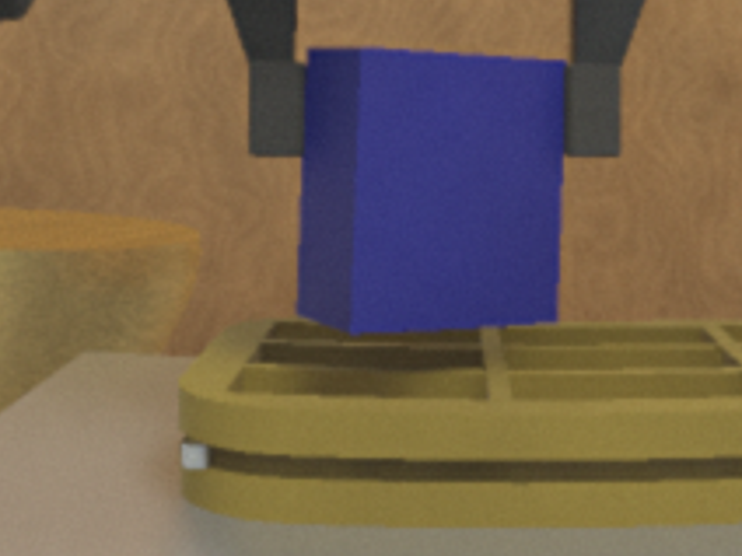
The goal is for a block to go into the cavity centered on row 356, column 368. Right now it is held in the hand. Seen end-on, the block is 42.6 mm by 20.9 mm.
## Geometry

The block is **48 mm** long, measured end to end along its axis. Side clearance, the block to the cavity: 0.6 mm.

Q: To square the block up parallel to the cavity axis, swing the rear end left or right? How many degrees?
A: Left, 1°
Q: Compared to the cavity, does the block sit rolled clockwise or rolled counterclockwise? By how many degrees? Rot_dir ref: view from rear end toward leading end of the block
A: Counterclockwise, 32°
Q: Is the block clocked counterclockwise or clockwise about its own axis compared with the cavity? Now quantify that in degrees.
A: Counterclockwise, 32°
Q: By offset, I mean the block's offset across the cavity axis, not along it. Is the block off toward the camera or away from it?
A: toward
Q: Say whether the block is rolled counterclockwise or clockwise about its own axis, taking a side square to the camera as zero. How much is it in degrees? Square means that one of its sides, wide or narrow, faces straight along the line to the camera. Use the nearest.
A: Counterclockwise, 31°
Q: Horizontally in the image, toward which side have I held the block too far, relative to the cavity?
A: The right.
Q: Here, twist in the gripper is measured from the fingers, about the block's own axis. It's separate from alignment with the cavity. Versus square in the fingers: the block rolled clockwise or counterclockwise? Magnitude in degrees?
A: Counterclockwise, 27°
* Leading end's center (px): (427, 320)
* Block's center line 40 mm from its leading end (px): (435, 100)
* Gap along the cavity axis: 9.1 mm
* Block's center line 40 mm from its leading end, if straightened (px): (430, 100)
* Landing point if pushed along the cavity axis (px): (427, 368)
